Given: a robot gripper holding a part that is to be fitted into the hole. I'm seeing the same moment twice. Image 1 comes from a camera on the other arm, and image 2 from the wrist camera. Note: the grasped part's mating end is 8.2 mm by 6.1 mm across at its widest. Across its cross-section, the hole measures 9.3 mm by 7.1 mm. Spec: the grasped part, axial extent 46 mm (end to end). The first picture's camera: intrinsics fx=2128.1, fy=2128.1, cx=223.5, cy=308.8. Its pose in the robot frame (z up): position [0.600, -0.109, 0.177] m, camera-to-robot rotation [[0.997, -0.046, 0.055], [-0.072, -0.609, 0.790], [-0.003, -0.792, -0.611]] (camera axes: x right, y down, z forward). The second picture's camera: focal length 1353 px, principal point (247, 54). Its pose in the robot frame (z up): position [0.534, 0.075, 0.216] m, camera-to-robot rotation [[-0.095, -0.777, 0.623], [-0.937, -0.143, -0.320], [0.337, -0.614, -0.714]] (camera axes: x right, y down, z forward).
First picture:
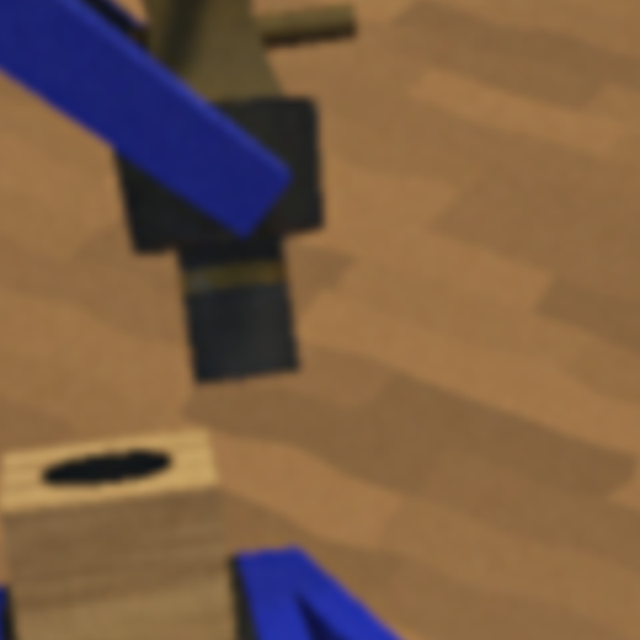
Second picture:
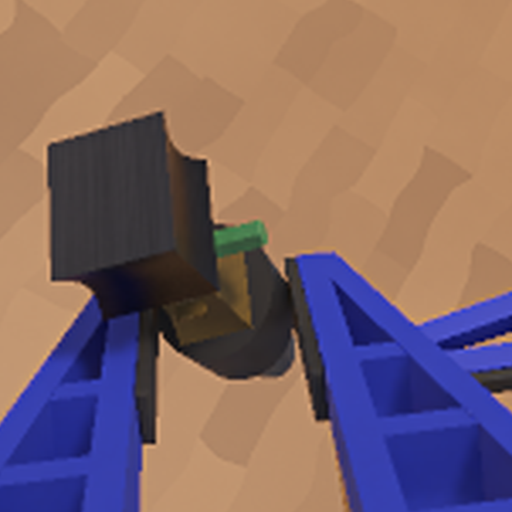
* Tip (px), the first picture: (247, 378)
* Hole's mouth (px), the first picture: (106, 468)
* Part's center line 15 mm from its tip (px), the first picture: (221, 180)
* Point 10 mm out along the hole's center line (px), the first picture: (89, 329)
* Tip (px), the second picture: (272, 347)
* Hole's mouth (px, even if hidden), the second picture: (394, 424)
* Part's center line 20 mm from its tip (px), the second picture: (211, 290)
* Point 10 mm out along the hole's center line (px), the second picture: (398, 394)
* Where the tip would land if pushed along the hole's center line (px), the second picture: (272, 350)
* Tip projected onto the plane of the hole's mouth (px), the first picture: (248, 392)
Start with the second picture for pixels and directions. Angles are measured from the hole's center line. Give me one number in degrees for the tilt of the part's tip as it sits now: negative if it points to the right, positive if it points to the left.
-18°
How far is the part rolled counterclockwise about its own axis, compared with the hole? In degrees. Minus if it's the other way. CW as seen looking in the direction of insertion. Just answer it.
-1
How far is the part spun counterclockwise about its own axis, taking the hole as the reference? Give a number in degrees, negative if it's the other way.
-1
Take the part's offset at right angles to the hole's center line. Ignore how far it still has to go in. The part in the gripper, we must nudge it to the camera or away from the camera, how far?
To the camera, 8.6 mm.
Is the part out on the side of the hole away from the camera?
Yes
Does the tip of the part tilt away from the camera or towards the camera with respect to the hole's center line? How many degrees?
4° away
